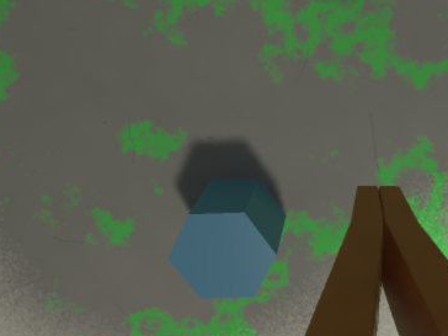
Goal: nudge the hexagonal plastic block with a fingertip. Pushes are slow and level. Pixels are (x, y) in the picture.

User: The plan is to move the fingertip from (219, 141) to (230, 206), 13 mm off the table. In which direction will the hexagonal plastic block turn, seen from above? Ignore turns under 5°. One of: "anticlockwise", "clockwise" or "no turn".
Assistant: no turn
